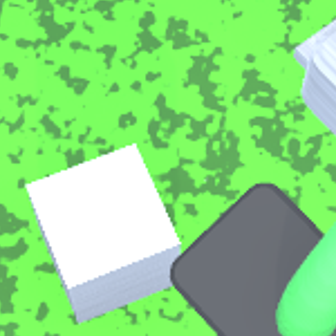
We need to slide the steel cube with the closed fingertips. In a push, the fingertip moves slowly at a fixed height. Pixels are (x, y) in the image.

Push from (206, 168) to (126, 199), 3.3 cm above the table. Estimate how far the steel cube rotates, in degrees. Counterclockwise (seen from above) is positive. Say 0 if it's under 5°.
17
